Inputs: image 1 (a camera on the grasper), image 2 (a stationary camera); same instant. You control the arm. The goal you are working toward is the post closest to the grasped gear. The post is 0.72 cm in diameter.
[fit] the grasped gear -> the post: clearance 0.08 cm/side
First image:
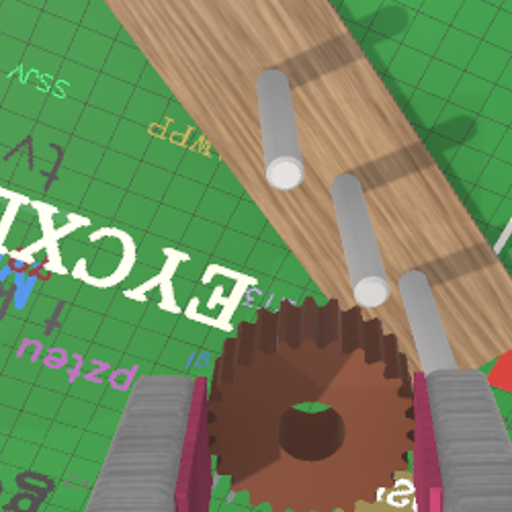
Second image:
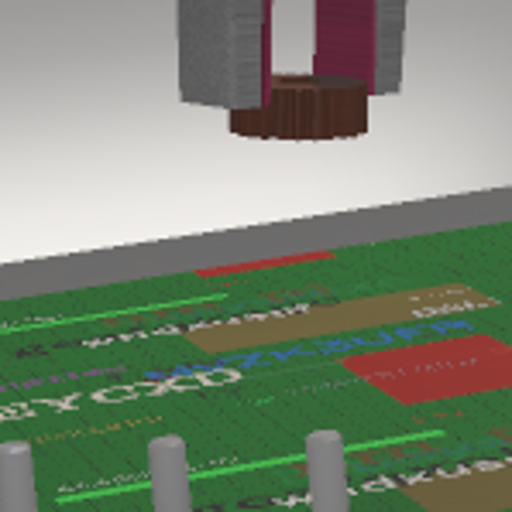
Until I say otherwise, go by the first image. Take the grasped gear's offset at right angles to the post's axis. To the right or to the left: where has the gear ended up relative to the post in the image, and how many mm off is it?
To the left, 0.7 mm
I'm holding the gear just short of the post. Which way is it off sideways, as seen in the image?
Left.
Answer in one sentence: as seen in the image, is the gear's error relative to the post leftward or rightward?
Its error is leftward.
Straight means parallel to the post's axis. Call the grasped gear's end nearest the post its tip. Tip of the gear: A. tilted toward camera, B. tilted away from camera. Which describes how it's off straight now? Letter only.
B
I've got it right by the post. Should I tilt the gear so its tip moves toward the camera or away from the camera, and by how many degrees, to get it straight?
Tip toward the camera, 4.5°
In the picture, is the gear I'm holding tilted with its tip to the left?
No
